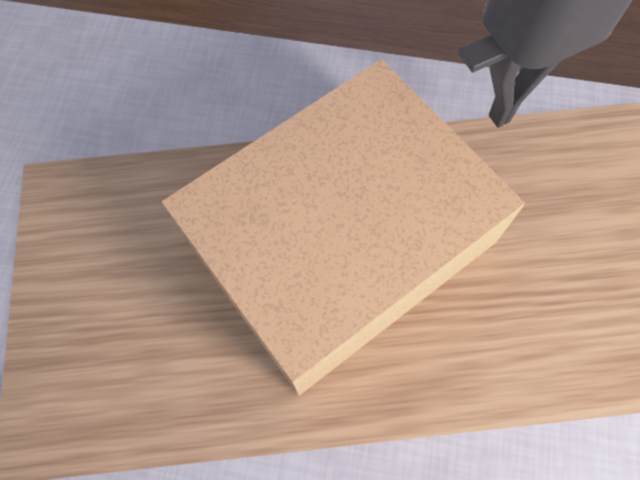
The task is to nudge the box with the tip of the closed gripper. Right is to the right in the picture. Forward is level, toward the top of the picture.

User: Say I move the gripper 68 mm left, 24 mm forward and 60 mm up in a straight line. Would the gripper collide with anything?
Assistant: No
